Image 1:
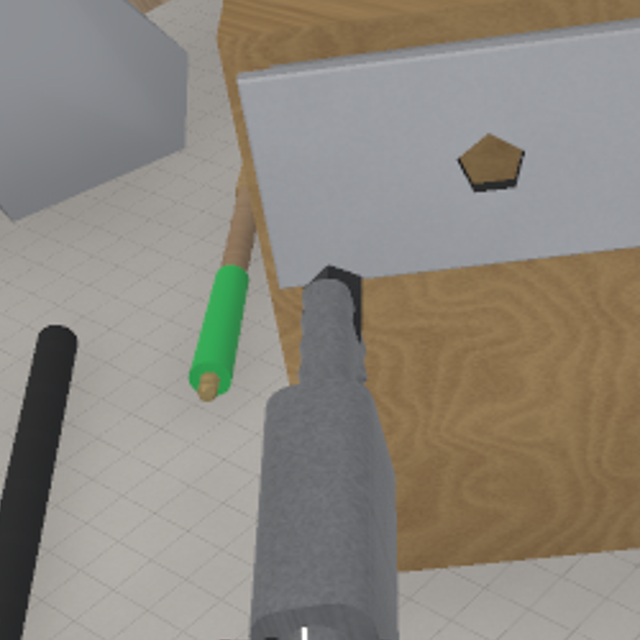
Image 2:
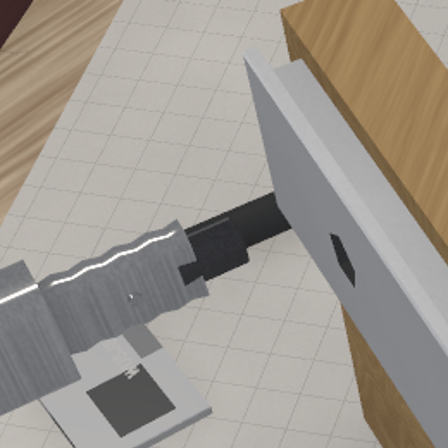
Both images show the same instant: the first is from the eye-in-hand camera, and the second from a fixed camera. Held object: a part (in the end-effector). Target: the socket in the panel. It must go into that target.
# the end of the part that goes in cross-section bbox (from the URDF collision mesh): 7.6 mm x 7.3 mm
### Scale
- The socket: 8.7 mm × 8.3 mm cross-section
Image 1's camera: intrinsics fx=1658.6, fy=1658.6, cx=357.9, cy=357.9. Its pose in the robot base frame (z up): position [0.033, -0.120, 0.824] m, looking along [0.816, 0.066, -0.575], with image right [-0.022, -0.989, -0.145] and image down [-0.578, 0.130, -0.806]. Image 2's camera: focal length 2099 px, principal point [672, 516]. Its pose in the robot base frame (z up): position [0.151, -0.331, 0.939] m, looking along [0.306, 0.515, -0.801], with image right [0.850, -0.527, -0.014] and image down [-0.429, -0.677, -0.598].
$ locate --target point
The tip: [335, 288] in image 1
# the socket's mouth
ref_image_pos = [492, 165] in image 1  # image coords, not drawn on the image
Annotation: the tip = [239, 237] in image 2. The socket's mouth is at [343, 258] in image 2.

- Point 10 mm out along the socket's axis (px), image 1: [496, 204]
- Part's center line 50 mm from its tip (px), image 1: [328, 572]
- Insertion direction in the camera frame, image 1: [0.01, -0.58, 0.81]
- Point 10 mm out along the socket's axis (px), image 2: [279, 284]
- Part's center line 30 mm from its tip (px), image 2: [53, 319]
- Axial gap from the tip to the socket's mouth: 9 mm
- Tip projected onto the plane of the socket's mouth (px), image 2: [293, 215]
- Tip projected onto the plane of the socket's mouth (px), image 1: [336, 250]
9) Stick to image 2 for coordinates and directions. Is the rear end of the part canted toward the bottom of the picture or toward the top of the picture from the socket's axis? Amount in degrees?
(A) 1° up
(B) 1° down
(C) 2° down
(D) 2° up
C
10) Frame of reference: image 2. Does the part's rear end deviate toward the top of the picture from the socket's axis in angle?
No
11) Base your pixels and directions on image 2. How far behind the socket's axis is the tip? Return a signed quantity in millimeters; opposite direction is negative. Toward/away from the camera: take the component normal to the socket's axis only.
+22
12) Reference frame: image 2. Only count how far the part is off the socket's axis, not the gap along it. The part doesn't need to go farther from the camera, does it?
No, it doesn't.
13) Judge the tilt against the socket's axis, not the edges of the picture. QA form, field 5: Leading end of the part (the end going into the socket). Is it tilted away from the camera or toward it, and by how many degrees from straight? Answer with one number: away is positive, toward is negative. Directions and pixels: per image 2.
-2°
